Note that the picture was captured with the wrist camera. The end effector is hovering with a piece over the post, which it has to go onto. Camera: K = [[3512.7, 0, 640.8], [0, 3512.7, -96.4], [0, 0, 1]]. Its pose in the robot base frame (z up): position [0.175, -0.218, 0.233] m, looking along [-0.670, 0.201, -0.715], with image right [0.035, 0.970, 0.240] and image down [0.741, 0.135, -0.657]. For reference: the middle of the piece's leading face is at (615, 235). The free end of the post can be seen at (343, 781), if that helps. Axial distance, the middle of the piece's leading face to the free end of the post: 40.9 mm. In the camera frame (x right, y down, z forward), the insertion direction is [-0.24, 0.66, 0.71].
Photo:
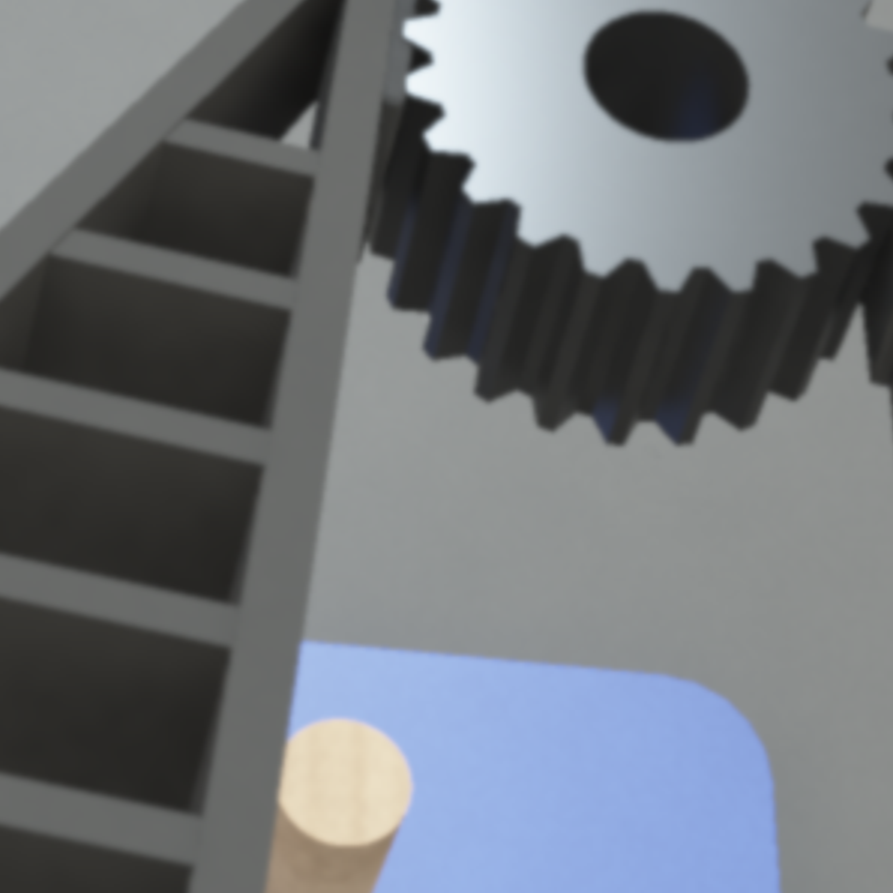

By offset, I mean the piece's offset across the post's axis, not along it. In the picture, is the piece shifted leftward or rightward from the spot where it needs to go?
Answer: It's shifted rightward.
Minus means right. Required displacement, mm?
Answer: 3.2 mm
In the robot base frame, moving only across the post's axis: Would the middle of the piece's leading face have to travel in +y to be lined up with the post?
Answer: No
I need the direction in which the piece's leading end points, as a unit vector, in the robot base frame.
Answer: [0.01, 0.04, -1.00]
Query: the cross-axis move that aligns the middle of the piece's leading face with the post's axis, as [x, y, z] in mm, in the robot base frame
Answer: [11.6, -7.2, 0.0]
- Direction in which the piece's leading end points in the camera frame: [-0.20, 0.67, 0.72]
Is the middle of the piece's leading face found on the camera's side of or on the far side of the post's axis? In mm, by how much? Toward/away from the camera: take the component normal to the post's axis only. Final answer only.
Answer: Far side, 13.3 mm
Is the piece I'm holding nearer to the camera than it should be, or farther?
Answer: It's farther than it should be.
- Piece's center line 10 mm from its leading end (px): (652, 119)
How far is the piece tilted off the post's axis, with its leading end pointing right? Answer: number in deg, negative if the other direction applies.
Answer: 3
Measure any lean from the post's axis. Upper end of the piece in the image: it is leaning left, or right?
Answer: left
